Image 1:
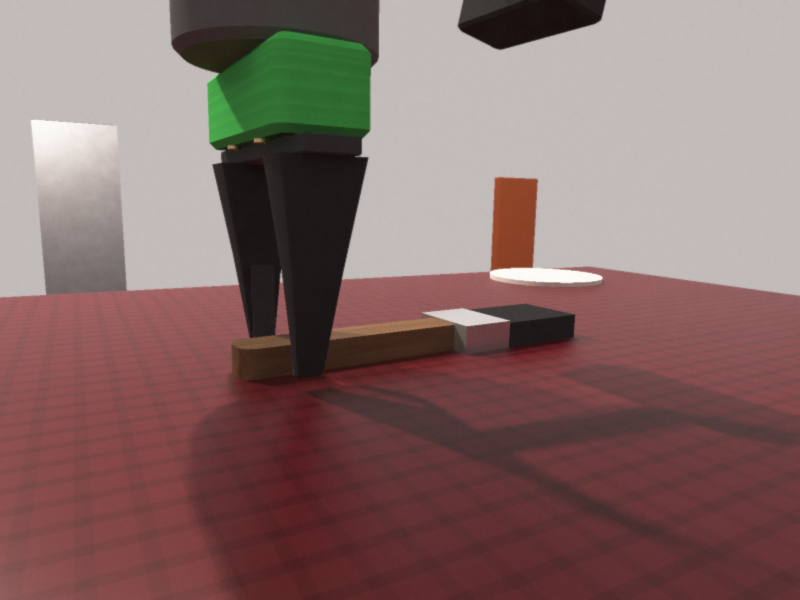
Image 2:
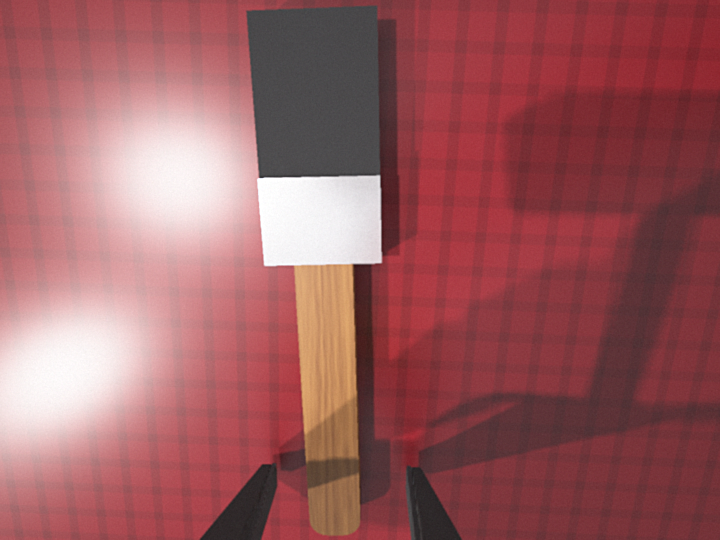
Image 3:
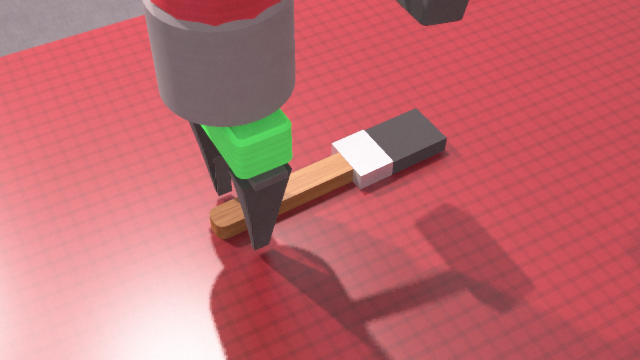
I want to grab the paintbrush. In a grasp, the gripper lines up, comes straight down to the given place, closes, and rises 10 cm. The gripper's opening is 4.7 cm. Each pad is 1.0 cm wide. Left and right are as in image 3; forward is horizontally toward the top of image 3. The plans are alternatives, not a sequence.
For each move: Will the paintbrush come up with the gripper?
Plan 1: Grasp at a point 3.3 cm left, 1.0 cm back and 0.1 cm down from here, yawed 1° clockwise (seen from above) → No
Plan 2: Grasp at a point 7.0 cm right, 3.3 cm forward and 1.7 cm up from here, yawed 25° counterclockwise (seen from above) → No
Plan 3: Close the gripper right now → Yes
